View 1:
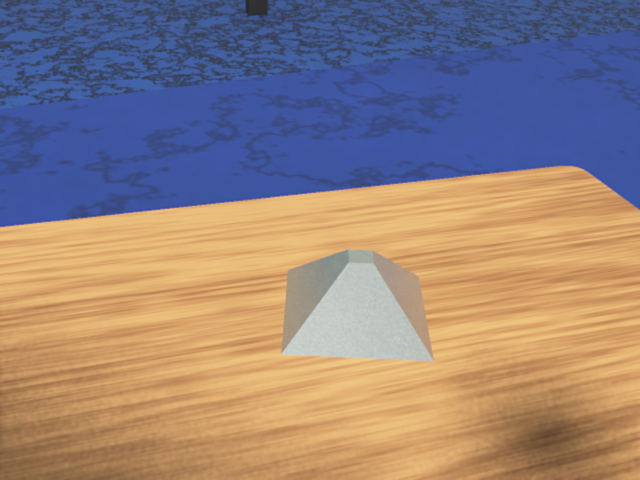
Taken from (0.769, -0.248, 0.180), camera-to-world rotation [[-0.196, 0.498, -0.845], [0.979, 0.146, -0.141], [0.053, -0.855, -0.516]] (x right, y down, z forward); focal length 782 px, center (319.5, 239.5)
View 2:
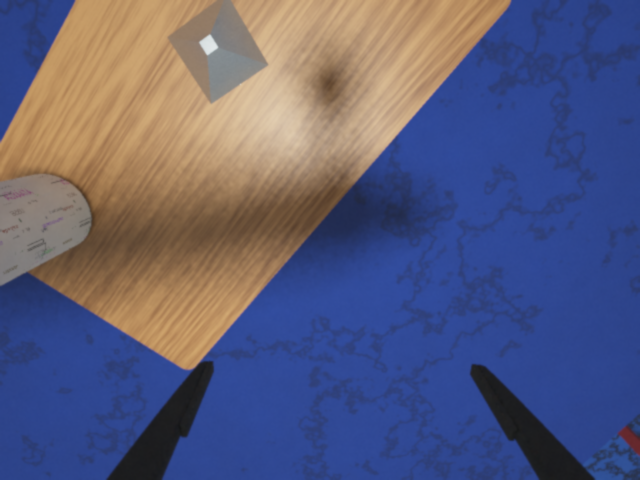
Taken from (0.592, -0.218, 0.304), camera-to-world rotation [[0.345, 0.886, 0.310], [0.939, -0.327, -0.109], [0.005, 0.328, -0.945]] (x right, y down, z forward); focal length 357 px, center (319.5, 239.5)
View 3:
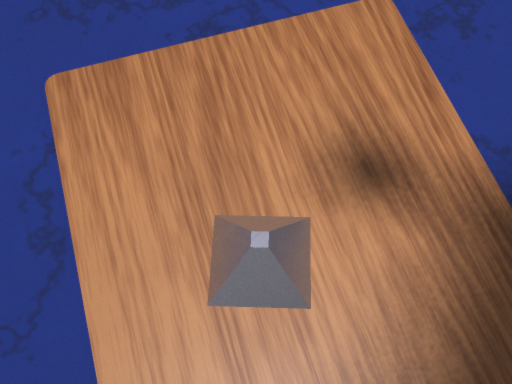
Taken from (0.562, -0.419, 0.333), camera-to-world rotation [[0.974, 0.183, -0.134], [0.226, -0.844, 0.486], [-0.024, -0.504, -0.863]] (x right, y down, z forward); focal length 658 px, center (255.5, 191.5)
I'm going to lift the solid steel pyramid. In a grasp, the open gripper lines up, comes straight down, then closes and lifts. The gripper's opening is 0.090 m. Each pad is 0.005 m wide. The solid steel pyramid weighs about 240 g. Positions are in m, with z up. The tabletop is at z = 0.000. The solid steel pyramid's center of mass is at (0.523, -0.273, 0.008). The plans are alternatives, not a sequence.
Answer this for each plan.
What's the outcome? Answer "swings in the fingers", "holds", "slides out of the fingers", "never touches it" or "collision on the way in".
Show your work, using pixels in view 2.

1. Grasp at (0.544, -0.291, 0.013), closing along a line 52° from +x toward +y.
Open fingertips: (144, 66) and (262, 106)
Their height above the table: 0.013 m
Way in: clear.
Between the pads: nothing. They close 0.002 m short of it.
Answer: never touches it

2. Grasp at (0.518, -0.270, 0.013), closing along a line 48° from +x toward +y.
Open fingertips: (153, 12) and (274, 63)
Their height above the table: 0.013 m
Way in: clear.
The fingers overlap it by 0.012 m from their tips.
They meet a corner or a slope.
That's too steep for friction to hold.
Answer: slides out of the fingers
